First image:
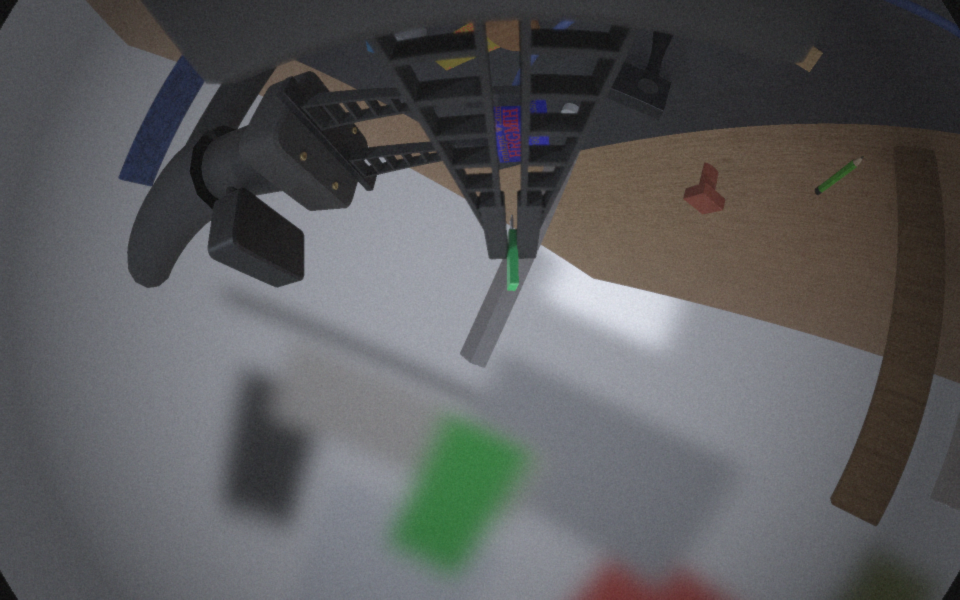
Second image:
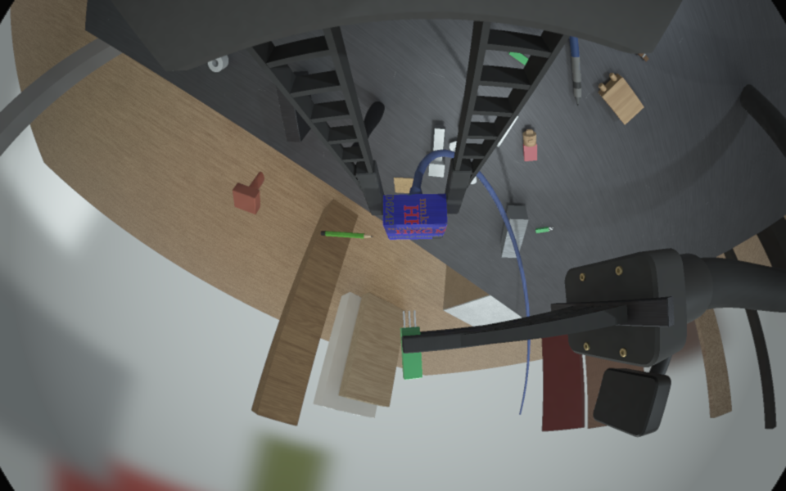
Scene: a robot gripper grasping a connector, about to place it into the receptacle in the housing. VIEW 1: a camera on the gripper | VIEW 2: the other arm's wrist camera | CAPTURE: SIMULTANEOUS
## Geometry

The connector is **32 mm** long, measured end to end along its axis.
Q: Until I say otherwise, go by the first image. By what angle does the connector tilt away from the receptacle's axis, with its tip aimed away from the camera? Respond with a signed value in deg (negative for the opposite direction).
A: 3
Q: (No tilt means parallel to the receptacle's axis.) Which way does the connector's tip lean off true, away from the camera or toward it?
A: Away
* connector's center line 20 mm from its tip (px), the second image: (411,353)
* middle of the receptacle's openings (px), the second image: (416,230)
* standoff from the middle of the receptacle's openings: 38.2 mm
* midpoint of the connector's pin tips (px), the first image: (511,217)
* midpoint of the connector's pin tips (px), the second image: (408,310)
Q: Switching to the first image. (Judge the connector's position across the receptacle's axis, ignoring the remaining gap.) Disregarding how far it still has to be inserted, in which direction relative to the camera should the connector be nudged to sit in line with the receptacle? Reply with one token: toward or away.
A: toward
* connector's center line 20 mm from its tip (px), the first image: (512,259)
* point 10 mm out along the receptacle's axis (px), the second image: (417,250)
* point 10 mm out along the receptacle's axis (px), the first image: (509,160)
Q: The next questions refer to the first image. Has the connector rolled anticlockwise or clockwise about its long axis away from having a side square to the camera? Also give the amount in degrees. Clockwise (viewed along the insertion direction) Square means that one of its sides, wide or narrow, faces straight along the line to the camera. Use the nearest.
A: Unclear from this view: probably between 36 deg clockwise and 4 deg clockwise. I'd look again from closer, or from another side.
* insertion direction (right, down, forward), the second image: [0.00, -0.98, 0.21]
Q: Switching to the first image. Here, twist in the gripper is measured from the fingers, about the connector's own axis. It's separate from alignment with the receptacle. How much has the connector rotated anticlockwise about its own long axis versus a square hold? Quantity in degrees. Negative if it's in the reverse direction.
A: -8
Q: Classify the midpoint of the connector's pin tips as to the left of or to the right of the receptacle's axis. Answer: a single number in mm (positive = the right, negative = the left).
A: 0.5
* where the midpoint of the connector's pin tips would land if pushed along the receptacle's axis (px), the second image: (408,230)
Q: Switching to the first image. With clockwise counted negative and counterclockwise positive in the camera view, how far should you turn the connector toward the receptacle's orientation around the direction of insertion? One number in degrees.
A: +14°
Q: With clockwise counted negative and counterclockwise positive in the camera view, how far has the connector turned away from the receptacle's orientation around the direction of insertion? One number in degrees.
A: -14°
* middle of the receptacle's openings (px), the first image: (509,144)
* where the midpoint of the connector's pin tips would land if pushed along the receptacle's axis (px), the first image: (510,149)
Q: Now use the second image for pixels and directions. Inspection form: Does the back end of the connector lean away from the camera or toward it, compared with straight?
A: The back end leans 2° away from the camera.
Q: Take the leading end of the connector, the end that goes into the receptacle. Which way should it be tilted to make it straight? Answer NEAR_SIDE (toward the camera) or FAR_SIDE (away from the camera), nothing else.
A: FAR_SIDE
